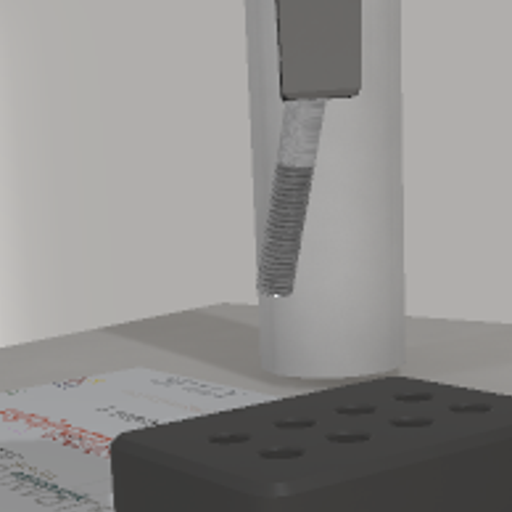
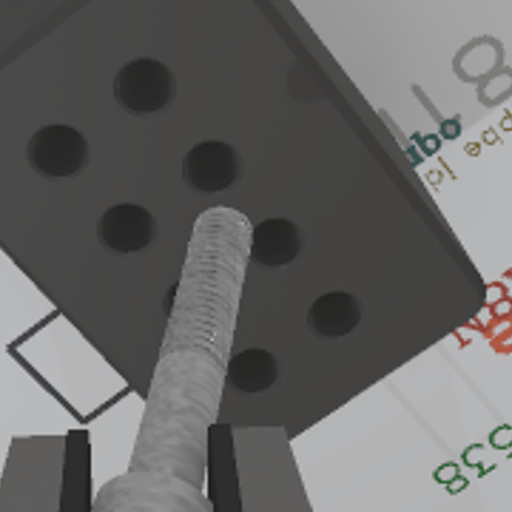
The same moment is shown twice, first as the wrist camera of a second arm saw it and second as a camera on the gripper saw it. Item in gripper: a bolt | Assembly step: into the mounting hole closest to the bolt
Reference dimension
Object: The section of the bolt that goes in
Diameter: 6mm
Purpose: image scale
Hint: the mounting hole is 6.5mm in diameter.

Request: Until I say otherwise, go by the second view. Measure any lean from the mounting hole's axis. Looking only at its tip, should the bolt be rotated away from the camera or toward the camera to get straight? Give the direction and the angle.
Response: Away from the camera, 9°
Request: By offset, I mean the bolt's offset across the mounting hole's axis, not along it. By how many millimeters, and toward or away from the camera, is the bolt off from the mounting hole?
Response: 2.5 mm toward the camera.
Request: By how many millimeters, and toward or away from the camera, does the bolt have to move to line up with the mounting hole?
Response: 2.5 mm away from the camera.
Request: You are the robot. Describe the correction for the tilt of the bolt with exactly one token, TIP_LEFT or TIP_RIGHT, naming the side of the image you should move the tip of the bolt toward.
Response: TIP_LEFT
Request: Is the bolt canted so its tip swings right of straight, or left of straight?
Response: Right
